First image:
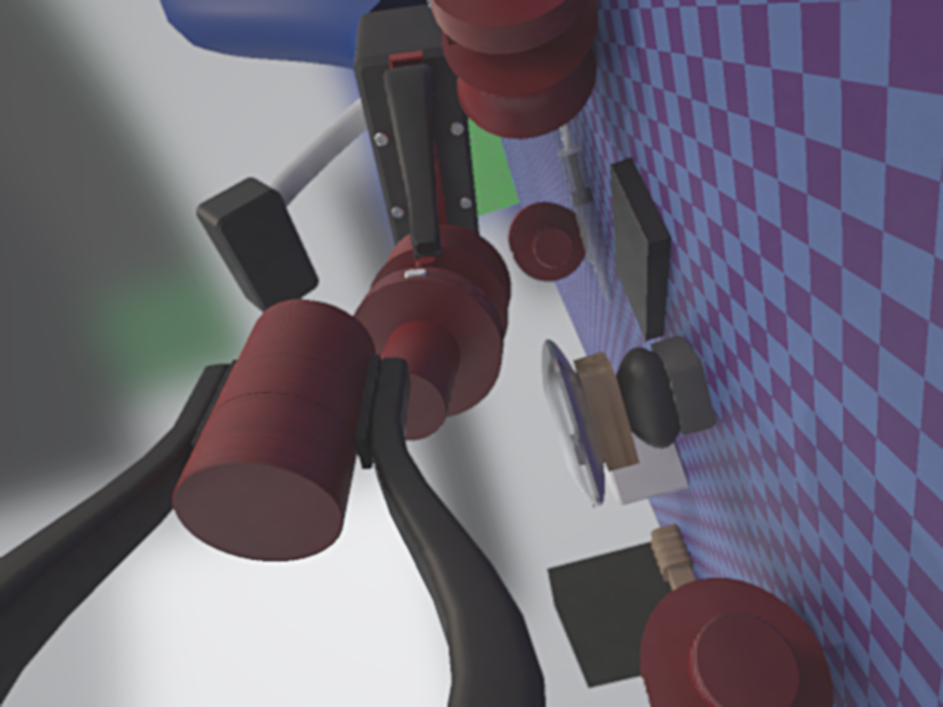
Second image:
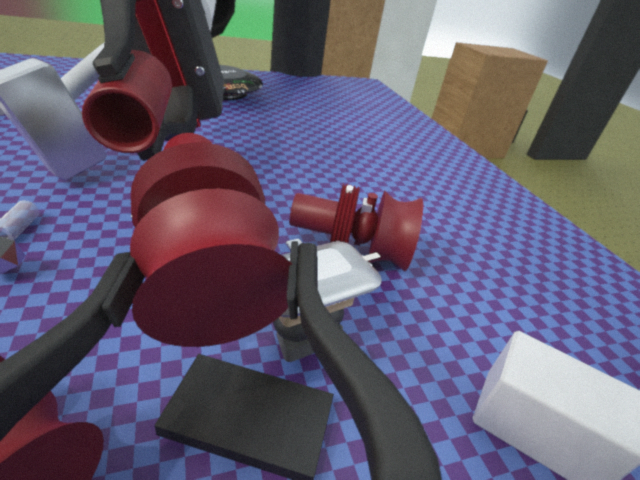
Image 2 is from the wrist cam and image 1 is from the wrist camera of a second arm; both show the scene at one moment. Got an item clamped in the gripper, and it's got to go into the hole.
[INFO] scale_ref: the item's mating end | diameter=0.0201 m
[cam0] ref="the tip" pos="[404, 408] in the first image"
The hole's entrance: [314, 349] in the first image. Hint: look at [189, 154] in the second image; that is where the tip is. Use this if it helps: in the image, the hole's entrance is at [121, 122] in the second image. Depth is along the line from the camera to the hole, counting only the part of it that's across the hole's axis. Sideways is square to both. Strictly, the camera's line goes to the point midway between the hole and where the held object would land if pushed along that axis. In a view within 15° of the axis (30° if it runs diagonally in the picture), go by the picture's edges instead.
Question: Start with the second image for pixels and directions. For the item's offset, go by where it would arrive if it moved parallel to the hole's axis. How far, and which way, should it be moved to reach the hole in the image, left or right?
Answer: 25.5 mm left
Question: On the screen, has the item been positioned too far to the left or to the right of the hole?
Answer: It has been positioned too far to the right.
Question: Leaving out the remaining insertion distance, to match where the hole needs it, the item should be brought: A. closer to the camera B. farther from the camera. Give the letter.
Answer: A
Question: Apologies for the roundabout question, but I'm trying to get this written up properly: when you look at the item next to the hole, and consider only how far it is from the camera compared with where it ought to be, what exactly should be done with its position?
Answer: Move it closer to the camera
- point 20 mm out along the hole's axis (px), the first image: [331, 296]
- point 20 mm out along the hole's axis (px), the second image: [107, 150]
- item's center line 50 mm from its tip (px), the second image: [209, 245]
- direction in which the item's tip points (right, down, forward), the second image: [-0.33, -0.70, 0.64]
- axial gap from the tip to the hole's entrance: 2.1 mm
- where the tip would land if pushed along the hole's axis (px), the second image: [190, 152]
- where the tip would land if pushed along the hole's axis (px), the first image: [403, 414]
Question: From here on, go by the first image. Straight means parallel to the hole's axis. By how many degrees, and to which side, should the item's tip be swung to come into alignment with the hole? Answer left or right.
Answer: 9 degrees, right
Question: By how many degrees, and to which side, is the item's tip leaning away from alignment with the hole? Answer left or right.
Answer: 9 degrees, left
